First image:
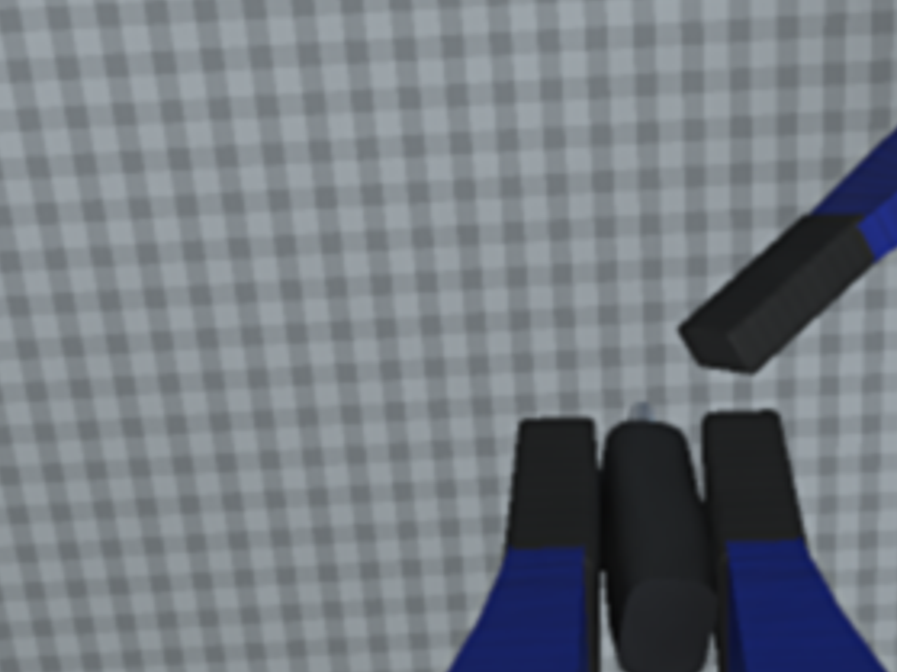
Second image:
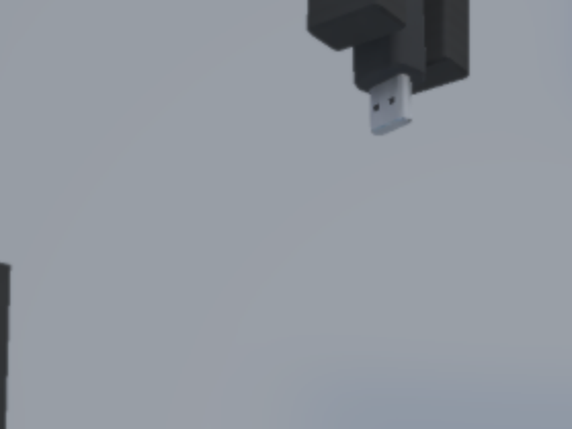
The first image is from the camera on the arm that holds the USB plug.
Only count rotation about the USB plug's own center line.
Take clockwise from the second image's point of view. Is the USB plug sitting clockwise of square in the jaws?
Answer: no

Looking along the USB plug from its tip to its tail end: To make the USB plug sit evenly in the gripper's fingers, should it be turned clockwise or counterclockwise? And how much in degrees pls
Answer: 11.4° clockwise

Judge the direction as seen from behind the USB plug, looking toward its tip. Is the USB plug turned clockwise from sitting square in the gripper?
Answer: yes
